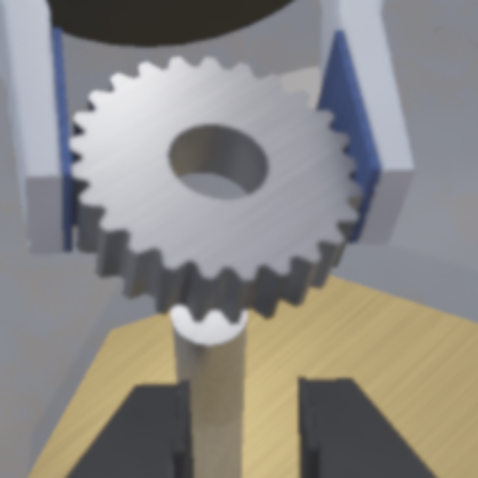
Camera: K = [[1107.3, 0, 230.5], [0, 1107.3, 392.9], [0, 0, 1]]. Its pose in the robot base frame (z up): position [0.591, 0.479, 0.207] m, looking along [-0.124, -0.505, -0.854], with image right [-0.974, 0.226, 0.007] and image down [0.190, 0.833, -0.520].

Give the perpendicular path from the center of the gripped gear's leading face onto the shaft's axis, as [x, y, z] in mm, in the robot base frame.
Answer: [0.0, 0.3, 0.0]
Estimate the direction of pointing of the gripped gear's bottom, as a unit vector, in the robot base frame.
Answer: [0.16, -0.01, -0.99]
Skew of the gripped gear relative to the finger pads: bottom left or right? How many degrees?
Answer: Left, 3°
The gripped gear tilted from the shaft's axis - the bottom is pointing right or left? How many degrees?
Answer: Left, 9°
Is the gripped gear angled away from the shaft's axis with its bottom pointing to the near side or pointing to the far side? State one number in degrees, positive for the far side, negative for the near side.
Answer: -1
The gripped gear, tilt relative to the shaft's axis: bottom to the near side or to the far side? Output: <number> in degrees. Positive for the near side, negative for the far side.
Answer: 1
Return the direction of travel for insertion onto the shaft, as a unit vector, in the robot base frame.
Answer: [0.00, 0.00, -1.00]
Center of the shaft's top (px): [209, 312]
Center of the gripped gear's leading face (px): [207, 209]
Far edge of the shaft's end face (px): [209, 281]
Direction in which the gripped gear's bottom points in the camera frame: [-0.17, 0.53, 0.83]
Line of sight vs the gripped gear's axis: 43°
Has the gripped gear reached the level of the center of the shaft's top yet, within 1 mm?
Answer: No
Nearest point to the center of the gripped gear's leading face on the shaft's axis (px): [207, 211]
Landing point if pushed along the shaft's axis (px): [209, 310]
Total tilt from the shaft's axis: 9°
